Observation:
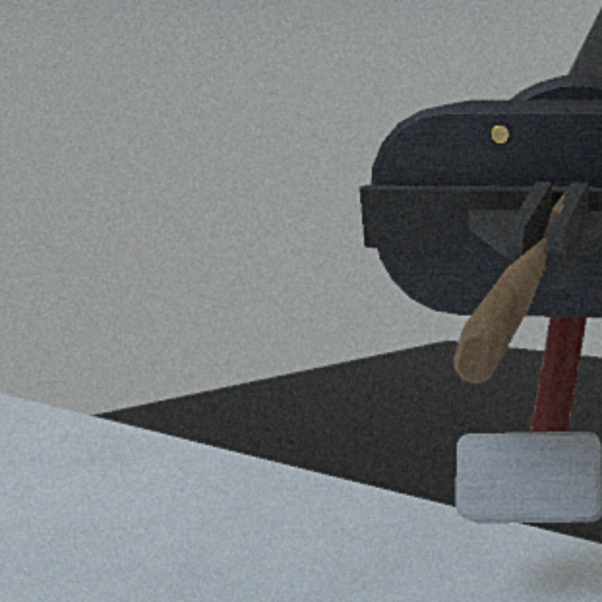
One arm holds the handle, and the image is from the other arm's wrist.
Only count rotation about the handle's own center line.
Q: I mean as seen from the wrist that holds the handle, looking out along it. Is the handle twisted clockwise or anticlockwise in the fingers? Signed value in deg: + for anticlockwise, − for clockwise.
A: 19
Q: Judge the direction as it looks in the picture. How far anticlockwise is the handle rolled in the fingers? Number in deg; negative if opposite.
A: -19
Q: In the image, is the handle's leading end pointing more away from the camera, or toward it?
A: toward
